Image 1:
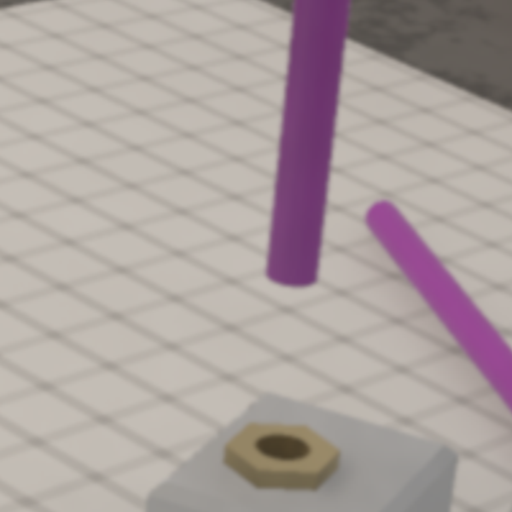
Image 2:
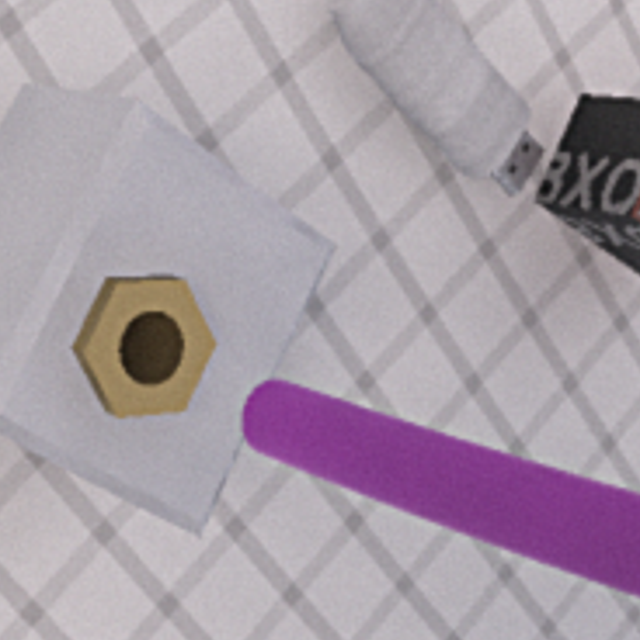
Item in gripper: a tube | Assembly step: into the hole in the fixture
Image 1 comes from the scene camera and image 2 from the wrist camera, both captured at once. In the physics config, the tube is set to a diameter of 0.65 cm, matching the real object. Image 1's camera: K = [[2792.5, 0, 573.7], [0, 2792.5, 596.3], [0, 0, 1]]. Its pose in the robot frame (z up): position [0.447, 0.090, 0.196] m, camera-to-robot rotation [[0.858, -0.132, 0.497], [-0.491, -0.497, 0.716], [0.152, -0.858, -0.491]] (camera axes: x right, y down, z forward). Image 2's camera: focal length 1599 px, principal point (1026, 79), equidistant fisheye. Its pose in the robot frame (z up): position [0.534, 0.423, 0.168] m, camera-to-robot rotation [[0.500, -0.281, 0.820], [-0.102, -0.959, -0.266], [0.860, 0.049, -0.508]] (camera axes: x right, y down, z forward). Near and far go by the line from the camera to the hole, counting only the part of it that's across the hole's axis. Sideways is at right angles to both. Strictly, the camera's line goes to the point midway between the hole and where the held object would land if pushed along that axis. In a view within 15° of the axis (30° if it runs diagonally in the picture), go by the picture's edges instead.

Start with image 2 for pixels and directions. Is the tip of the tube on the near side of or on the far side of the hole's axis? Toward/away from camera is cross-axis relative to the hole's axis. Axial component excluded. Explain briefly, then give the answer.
Image 2: leading end at (274, 417), hole at (151, 348)
Image 1: leading end at (291, 276), hole at (283, 447)
Let g be the gap along the axis, d the offset away from image 2's camera, and s the offset downward in image 2
s ≈ 1.9 mm
In image 2 it looks 11.4 mm out along the axis: 0.5 g + 0.86 d - 0.01 s = 11.4
In image 1 it looks 20.9 mm out along the axis: 0.89 g - 0.1 d - 0.45 s = 20.9
Solving: g = 24.3 mm, d = -0.9 mm
Final answer: near side
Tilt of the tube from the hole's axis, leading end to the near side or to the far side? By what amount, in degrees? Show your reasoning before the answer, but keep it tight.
Leading end at (274, 417)
30 mm back along its center line: (510, 502)
If it were straight, that would be at (510, 502)
The difference has a component of 0.0 px to the near side
At about 10.46 px/mm, that's 0.0 / 10.46 = 0.0 mm
Its back end leans asin(0.0 / 30) = 0° that way
Final answer: 0 deg
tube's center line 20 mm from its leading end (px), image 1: (308, 122)
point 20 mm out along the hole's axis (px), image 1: (299, 304)
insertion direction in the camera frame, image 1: [-0.15, 0.86, 0.49]
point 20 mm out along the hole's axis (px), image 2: (262, 389)
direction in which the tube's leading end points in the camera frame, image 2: [-0.86, -0.05, 0.51]
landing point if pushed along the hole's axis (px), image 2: (137, 364)
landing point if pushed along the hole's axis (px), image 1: (271, 451)
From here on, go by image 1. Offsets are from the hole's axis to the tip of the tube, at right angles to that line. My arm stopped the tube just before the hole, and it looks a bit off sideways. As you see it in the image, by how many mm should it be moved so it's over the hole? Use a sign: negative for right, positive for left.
-1.3 mm
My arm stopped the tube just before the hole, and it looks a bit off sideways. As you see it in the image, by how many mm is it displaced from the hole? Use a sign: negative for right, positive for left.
+1.3 mm
